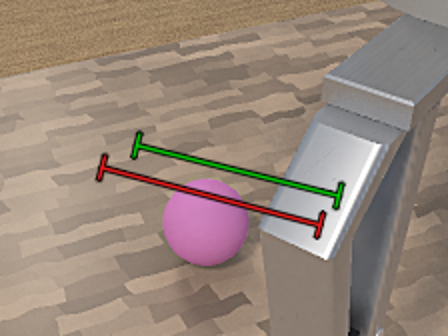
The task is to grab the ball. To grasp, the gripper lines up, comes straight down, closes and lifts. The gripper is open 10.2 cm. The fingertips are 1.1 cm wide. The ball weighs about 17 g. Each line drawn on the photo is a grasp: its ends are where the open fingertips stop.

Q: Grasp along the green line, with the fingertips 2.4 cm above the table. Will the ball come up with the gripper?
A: No.
